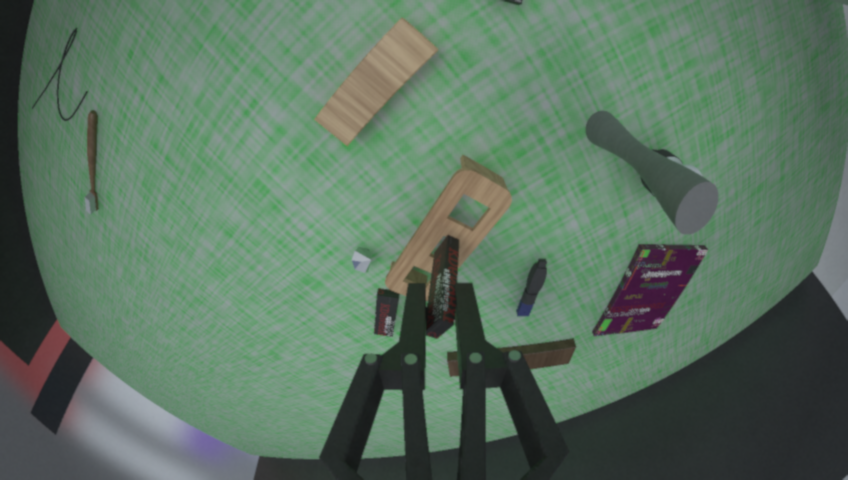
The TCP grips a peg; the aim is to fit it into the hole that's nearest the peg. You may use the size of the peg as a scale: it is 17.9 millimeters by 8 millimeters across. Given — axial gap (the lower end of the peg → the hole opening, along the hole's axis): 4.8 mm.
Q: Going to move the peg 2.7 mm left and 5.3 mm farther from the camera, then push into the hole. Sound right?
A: No. Swing the peg's back end 5 degrees right and 6 degrees closer to the camera, pivoting on its tip. Turn it 3 degrees clockwise, as seen from its back end. Then make that move, and push it straight in.
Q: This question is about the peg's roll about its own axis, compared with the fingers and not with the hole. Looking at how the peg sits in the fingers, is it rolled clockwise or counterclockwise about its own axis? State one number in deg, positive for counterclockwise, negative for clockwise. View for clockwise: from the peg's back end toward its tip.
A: -27
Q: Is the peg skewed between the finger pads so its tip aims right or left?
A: right
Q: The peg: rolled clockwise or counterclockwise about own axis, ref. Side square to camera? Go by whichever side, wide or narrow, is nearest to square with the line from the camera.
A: clockwise
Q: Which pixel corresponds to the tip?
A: x=446, y=246
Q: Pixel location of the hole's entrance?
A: x=442, y=248
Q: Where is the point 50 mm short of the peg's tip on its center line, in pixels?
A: x=439, y=321
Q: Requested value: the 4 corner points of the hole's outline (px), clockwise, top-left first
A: x=443, y=235, x=456, y=241, x=440, y=261, x=428, y=255
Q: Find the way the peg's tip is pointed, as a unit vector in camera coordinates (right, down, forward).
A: [0.12, -0.69, 0.71]
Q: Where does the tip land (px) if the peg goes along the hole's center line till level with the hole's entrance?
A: x=446, y=241
